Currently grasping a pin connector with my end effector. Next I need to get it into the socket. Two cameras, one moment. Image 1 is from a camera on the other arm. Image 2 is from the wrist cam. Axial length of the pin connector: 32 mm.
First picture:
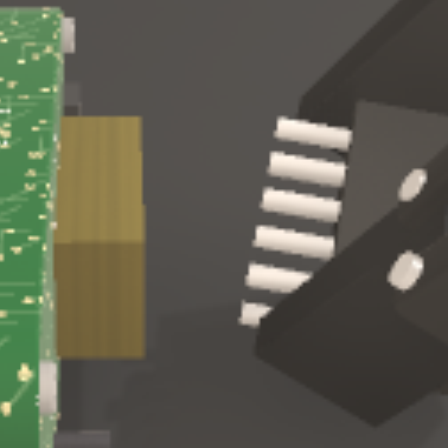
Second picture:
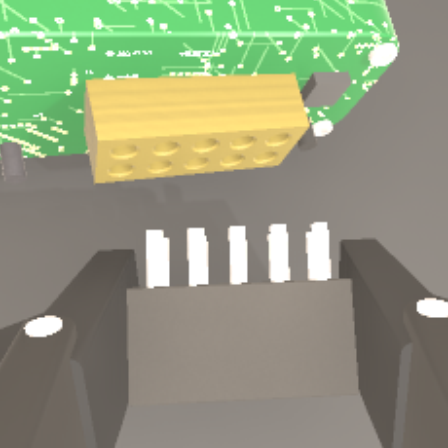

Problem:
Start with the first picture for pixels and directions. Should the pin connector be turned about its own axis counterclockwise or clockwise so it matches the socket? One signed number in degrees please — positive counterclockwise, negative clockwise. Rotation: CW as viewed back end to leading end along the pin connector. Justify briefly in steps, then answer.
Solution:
Across its leading end, its midline runs from (255, 242) to (264, 191)
Matched to the socket, that would run from (254, 249) to (265, 184)
So it's rolled about 18° counterclockwise
Final answer: -18

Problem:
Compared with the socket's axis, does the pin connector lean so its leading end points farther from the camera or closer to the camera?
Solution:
farther

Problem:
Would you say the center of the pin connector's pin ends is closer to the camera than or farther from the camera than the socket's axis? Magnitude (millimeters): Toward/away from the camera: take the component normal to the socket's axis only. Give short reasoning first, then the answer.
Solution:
The first picture: leading end at (260, 217), socket at (142, 230)
The second picture: leading end at (237, 232), socket at (201, 155)
Let g be the gap along the axis, d the offset away from the first picture's camera, and s the offset downward in the first picture
s ≈ -1.8 mm
In the first picture it looks 17.5 mm out along the axis: 1.0 g - 0.01 d = 17.5
In the second picture it looks 3.4 mm across the axis (right is positive): 0.7 d - 0.72 s = 3.4
Solving: g = 17.5 mm, d = 3.0 mm
Final answer: farther, 3.0 mm

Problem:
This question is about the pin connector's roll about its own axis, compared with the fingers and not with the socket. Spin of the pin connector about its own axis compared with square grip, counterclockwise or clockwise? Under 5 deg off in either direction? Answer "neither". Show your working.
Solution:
Across its leading end, its midline runs from (255, 242) to (264, 191)
Square in the fingers, that would run from (255, 242) to (264, 191)
So it's rolled about 0°
Final answer: neither

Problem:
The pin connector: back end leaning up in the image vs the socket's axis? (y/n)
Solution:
no

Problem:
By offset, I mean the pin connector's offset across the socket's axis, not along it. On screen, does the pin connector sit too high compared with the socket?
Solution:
Yes
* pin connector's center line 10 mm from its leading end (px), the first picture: (326, 229)
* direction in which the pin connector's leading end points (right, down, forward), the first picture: [-0.98, -0.18, 0.05]
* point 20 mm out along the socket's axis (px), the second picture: (223, 246)
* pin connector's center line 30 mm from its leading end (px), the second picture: (243, 383)
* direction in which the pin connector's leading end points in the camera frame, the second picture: [-0.05, -0.99, 0.12]
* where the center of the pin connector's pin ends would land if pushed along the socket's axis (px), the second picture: (217, 153)
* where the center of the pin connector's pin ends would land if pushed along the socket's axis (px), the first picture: (141, 218)

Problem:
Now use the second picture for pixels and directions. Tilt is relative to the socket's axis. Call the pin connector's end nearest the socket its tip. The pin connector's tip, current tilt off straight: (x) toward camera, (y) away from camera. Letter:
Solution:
x

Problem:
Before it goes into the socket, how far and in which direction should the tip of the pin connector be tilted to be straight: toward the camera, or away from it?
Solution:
4° away from the camera
